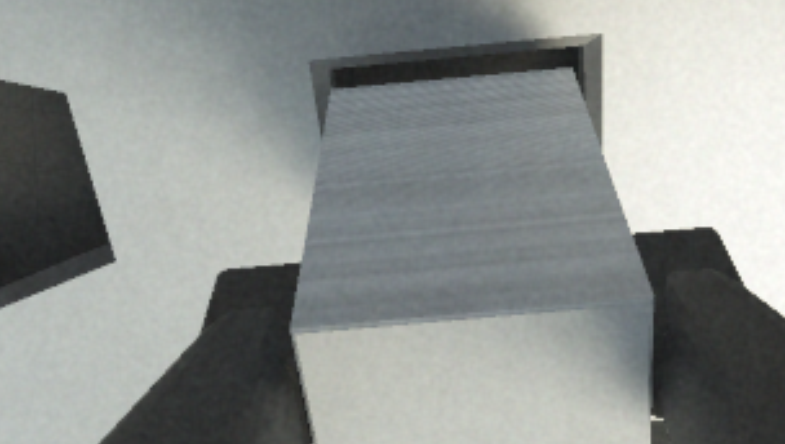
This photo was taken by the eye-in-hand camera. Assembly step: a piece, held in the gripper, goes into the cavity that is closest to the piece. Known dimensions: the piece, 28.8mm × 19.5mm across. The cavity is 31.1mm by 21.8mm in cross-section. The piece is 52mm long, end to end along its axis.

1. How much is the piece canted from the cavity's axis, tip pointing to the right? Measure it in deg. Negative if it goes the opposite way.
0
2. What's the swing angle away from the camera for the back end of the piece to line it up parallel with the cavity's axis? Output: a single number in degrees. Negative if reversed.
0
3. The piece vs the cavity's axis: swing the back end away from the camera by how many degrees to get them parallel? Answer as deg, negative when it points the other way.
0
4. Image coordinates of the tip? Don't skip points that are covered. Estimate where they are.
(457, 152)
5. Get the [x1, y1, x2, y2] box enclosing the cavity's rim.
[327, 50, 588, 234]
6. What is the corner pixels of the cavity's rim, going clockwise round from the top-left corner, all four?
(327, 74), (586, 50), (588, 212), (352, 234)
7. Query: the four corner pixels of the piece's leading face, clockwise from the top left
(331, 88), (571, 66), (574, 212), (353, 231)
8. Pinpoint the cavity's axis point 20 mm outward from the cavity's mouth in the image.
(472, 222)
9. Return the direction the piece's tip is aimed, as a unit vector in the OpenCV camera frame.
[-0.04, -0.55, 0.83]
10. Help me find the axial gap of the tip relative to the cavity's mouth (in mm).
1.6 mm
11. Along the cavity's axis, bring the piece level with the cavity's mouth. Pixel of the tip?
(457, 147)
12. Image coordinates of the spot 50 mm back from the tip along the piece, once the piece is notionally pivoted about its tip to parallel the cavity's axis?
(482, 399)
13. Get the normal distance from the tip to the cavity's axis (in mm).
0.8 mm
